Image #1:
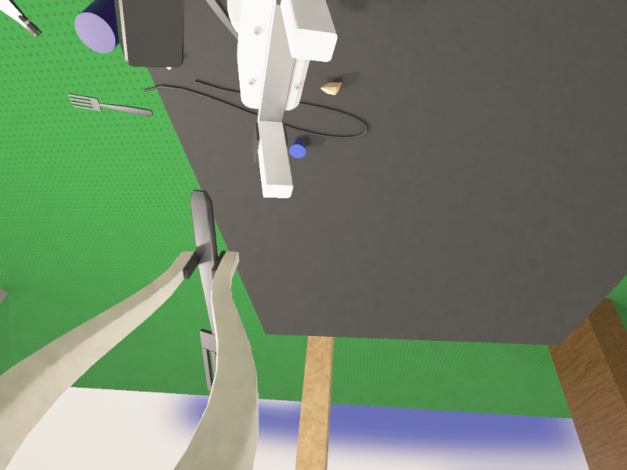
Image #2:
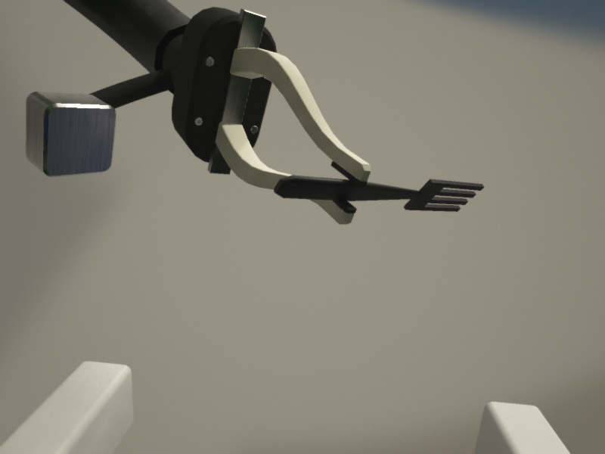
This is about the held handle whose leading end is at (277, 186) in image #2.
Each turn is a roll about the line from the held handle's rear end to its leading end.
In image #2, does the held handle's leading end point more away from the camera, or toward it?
toward
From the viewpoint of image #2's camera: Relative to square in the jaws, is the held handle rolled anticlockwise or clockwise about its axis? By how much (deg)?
22.3 degrees clockwise
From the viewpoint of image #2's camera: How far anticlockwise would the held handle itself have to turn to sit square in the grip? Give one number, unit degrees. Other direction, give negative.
22.3
